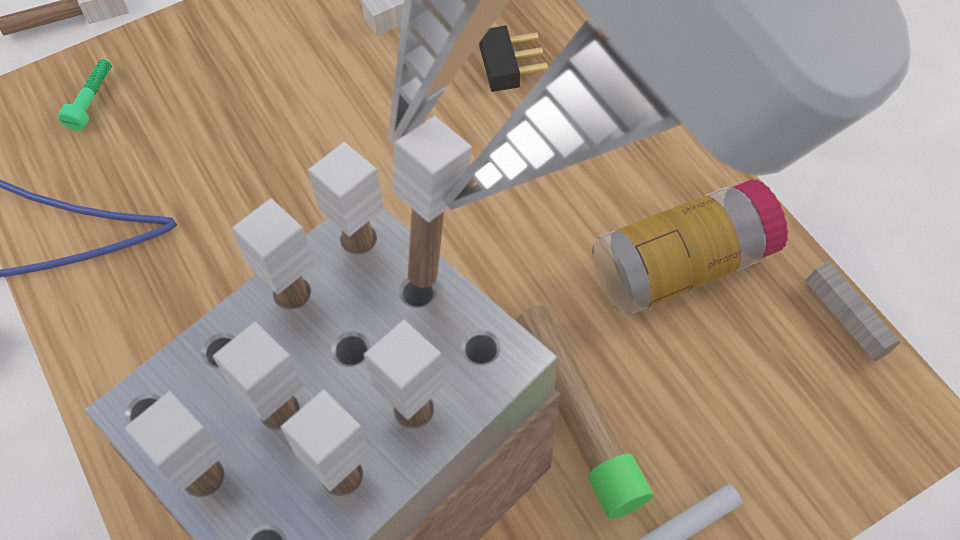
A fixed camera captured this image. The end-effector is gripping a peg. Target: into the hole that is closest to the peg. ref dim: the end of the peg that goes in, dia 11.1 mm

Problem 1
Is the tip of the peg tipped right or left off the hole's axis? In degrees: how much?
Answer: Left, 7°
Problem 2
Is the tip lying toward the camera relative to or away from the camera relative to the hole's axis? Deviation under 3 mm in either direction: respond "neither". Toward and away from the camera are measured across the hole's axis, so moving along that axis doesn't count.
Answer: Away
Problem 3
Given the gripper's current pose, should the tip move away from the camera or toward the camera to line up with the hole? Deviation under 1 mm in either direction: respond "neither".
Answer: Toward
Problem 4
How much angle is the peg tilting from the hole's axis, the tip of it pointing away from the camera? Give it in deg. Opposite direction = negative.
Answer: -3
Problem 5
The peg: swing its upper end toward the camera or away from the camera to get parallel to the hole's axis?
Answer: Toward
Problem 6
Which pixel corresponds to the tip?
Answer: [422, 274]
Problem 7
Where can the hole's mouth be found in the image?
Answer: [417, 291]
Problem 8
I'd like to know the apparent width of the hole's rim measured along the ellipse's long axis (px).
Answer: 31 px
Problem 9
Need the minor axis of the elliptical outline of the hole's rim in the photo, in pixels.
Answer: 27 px
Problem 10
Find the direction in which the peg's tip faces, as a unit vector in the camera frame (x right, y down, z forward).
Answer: [-0.09, 0.55, 0.83]
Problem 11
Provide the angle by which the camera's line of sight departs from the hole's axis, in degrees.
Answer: 29°
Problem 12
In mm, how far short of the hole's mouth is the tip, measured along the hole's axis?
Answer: 4.2 mm
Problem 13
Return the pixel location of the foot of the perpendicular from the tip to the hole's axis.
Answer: [416, 285]
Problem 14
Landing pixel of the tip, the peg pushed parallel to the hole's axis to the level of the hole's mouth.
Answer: [423, 280]
